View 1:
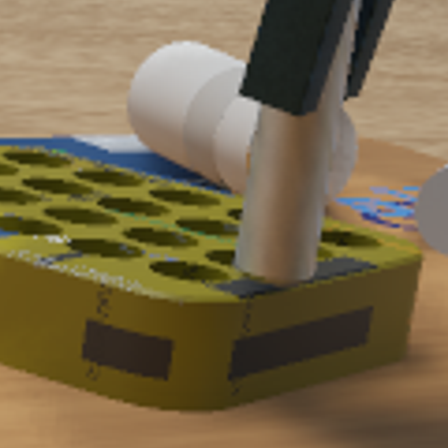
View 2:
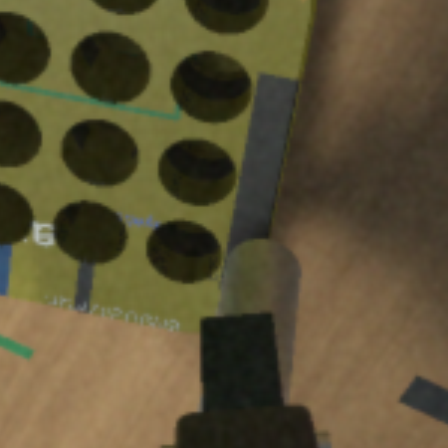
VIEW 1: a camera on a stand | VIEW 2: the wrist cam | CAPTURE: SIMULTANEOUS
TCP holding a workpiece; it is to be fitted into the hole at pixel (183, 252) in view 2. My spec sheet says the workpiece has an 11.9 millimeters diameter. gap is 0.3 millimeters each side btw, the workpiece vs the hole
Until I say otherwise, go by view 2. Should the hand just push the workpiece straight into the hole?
Not yet. Shift the workpiece 12.9 mm to the left and 2.3 mm further from the camera. Then guide it straight in.
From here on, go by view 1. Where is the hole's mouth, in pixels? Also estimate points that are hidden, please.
(189, 271)
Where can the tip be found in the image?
(272, 277)
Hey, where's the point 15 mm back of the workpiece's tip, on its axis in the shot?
(288, 178)
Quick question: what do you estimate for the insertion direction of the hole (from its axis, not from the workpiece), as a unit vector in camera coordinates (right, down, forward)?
[-0.10, 0.94, 0.33]
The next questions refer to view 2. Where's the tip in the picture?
(264, 265)
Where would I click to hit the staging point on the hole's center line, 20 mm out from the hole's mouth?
(161, 342)
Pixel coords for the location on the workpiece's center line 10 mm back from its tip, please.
(257, 309)
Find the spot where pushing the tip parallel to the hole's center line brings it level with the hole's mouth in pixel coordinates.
(265, 257)
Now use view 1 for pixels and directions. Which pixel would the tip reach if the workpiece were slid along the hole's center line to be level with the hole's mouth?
(270, 290)
